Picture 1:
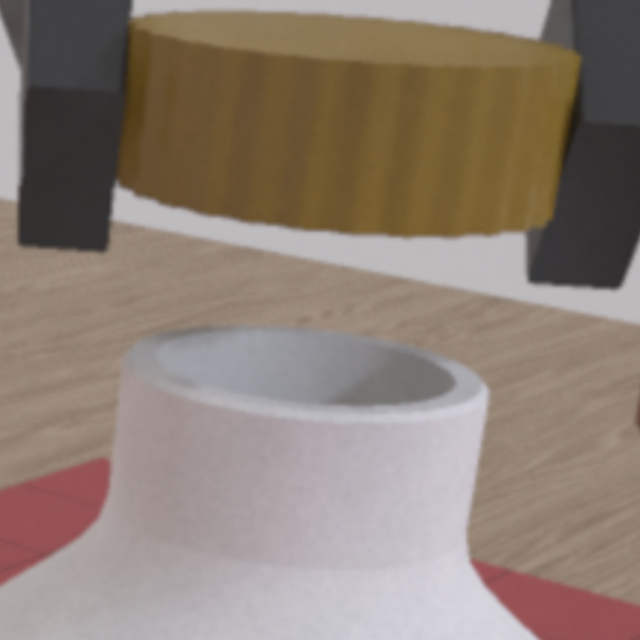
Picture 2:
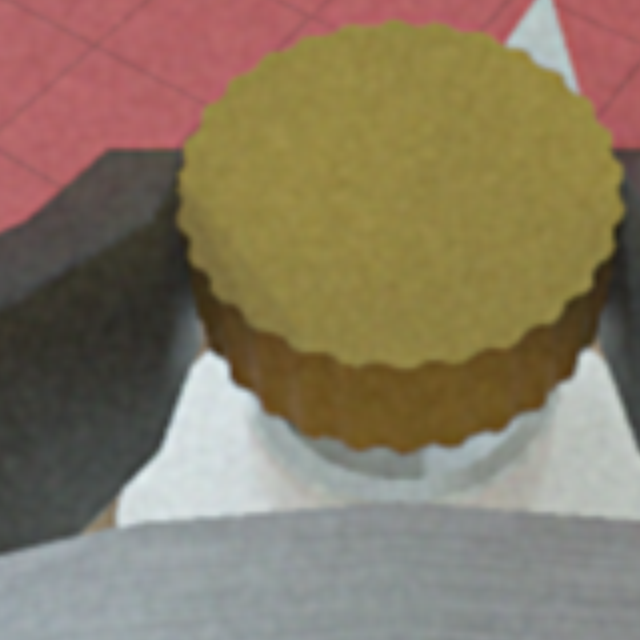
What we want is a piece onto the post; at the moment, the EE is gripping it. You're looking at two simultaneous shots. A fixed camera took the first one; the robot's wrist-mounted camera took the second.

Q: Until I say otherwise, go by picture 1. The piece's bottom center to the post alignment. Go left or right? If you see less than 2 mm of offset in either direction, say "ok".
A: ok
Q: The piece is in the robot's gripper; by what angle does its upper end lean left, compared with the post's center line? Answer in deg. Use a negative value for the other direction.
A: 0
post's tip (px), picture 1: [304, 366]
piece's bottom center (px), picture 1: [328, 194]
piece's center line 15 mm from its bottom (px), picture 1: [349, 42]
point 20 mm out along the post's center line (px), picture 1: [330, 174]
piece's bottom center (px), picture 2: [400, 270]
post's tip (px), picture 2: [401, 359]
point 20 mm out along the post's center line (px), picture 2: [401, 257]
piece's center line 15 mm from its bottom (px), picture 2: [399, 181]
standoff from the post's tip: 18 mm
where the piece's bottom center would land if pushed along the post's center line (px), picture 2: [400, 361]
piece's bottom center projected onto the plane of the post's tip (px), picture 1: [305, 365]
